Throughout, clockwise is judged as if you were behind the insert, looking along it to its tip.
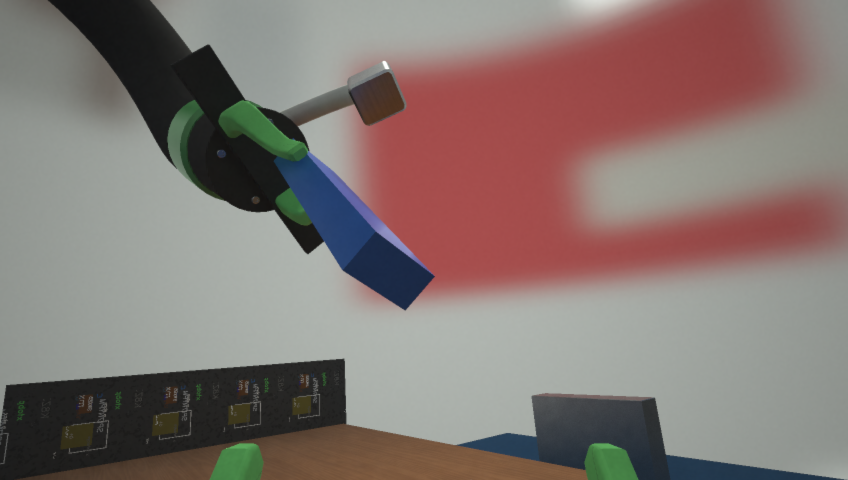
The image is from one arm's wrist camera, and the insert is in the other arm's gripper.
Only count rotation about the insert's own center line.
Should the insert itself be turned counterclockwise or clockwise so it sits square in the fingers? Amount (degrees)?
counterclockwise, 20°
